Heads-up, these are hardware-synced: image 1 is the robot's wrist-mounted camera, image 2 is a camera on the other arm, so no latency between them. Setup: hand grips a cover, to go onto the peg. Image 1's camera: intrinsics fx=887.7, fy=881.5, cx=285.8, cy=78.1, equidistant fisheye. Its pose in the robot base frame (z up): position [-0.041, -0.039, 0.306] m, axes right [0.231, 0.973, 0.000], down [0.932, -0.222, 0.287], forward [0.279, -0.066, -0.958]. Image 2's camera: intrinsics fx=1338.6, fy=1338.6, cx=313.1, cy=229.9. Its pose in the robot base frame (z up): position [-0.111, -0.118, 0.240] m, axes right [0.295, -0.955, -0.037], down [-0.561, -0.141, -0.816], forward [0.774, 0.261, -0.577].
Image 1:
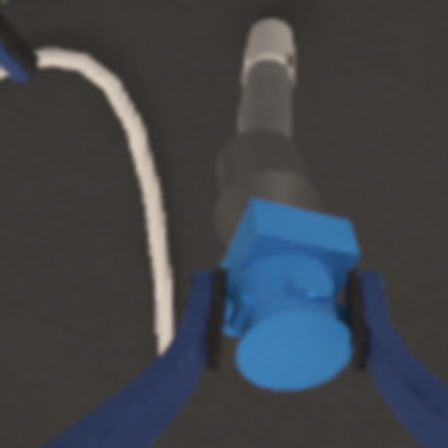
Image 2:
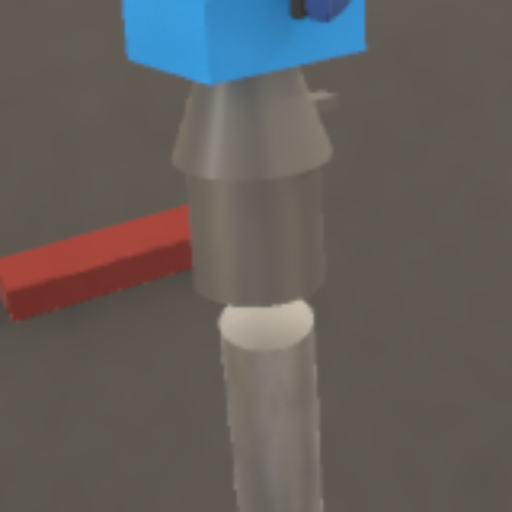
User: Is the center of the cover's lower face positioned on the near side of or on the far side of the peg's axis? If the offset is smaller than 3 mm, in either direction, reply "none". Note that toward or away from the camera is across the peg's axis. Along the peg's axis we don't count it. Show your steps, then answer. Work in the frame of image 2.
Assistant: Image 2: leading end at (259, 281), peg at (266, 320)
Image 1: leading end at (258, 163), peg at (263, 156)
Let g be the gap along the axis, d the offset away from image 2's camera, and s the offset to the right in image 2
s ≈ -0.6 mm
In image 2 it looks 5.5 mm out along the axis: 0.78 g + 0.63 d = 5.5
In image 1 it looks -0.8 mm across the axis (right is positive): 0.63 d - 0.78 s = -0.8
Solving: g = 8.7 mm, d = -2.0 mm
Answer: none

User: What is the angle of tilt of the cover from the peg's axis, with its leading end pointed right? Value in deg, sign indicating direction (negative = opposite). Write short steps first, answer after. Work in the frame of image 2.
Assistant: Leading end at (259, 281)
30 mm back along its center line: (247, 74)
If it were straight, that would be at (245, 96)
The difference has a component of 3.7 px right
At about 7.66 px/mm, that's 3.7 / 7.66 = 0.5 mm
Its rear end leans asin(0.5 / 30) = 1° that way, so its leading end points left
Answer: -1

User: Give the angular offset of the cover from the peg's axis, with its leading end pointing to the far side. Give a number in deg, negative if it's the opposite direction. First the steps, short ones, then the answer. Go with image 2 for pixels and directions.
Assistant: If it were straight, the cover would be seen about 53° from end-on
It's seen about 67° from end-on
Its rear end leans 67 - 53 = 14° to the far side, so its leading end points to the near side
Answer: -14
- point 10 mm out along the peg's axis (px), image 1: (261, 173)
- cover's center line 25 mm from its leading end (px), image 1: (272, 233)
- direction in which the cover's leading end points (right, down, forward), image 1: [-0.13, -0.48, 0.87]
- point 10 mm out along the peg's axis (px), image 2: (262, 265)
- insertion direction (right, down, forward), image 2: [0.04, 0.82, 0.58]
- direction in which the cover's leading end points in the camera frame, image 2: [0.04, 0.93, 0.35]
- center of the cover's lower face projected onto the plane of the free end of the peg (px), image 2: (263, 329)
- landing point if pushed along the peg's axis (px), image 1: (260, 148)

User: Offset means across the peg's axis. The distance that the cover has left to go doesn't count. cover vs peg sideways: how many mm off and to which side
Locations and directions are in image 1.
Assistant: 0.8 mm, left

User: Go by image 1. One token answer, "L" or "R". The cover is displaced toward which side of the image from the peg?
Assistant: L
